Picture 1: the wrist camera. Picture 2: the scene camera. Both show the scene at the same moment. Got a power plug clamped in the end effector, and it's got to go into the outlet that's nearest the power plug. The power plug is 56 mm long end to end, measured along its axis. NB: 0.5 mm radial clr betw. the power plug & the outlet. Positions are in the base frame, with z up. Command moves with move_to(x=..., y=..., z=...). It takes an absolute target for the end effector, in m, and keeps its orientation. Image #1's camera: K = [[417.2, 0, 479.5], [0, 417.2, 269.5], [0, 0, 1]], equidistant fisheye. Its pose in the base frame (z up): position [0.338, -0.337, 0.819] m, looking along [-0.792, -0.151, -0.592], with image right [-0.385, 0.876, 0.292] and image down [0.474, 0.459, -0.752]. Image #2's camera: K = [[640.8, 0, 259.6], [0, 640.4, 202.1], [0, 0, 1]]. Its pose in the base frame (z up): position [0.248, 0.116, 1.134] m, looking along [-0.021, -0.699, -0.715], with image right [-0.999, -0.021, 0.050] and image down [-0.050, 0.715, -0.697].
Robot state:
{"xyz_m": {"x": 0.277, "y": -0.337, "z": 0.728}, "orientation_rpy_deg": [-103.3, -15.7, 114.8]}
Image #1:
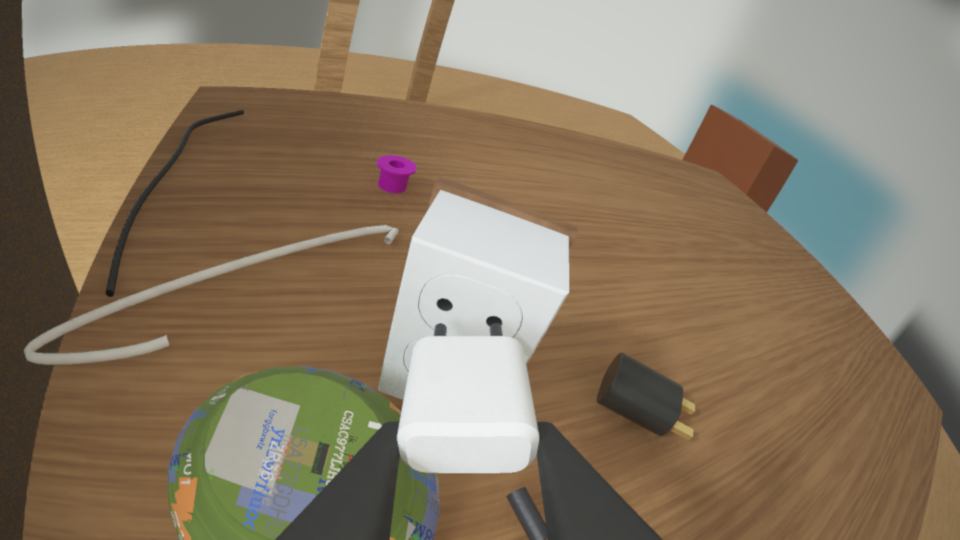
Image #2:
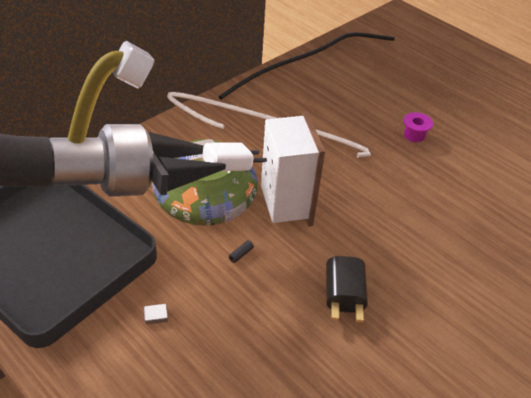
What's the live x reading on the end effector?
0.277 m
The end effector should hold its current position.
move_to(x=0.277, y=-0.337, z=0.728)
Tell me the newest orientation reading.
[-103.3, -15.7, 114.8]
